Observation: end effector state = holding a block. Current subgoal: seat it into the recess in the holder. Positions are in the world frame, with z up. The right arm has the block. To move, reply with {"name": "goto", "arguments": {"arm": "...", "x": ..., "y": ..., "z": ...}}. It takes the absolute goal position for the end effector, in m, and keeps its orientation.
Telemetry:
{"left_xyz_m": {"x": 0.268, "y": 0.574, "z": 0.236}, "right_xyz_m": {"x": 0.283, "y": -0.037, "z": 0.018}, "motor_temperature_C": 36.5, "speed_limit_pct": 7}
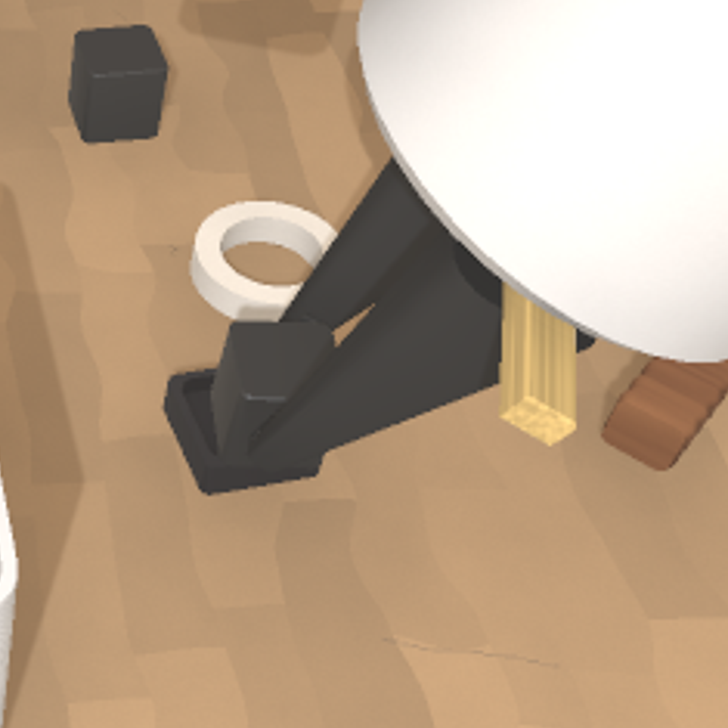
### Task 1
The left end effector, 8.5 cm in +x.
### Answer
{"name": "goto", "arguments": {"arm": "left", "x": 0.353, "y": 0.574, "z": 0.236}}
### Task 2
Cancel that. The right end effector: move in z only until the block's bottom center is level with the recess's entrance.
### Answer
{"name": "goto", "arguments": {"arm": "right", "x": 0.283, "y": -0.037, "z": 0.017}}
